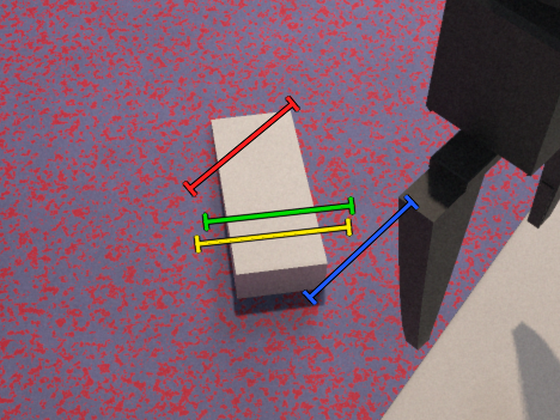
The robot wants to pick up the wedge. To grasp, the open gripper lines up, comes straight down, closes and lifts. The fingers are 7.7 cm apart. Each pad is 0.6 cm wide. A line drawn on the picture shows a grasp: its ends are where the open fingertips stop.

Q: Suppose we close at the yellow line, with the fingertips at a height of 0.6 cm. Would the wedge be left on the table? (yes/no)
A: no
